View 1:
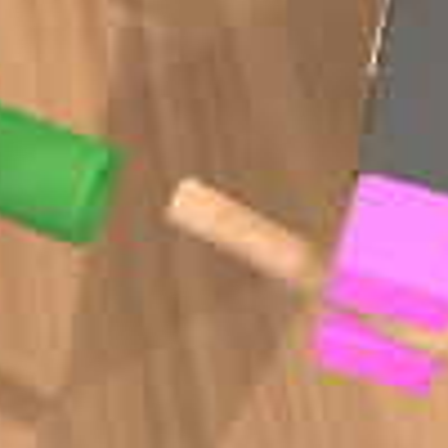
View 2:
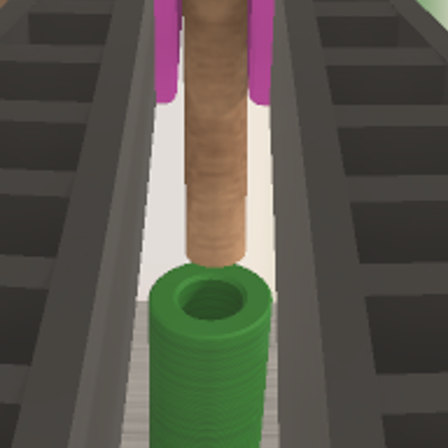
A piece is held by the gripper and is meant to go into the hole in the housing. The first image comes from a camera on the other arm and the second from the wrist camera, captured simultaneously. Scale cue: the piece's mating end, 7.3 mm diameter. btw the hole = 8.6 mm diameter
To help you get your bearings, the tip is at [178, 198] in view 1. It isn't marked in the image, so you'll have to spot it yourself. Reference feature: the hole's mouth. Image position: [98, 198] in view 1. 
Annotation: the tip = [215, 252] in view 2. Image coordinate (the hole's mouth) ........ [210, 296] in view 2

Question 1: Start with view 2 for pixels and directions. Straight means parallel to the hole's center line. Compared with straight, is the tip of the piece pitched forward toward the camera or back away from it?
The tip is pitched forward toward the camera.
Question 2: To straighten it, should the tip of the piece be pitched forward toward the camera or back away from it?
The tip should be pitched back away from the camera.
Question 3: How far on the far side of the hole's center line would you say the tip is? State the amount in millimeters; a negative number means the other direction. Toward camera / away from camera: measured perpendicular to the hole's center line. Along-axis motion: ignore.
-4.9
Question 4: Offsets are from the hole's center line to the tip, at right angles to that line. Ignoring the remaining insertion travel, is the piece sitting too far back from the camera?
No.
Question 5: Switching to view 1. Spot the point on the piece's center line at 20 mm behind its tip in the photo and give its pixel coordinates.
[293, 260]
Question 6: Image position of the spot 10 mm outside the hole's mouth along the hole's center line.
[158, 221]
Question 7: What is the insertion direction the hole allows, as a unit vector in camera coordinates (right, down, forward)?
[-0.92, -0.34, 0.19]
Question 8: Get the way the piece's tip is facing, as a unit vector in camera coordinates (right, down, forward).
[-0.85, -0.45, 0.26]
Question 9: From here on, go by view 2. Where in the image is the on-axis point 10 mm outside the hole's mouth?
[212, 236]
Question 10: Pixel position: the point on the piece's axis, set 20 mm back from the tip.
[215, 100]
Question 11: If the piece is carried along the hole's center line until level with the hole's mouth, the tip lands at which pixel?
[213, 320]
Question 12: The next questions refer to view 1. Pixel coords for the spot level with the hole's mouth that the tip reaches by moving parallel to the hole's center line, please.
[110, 173]
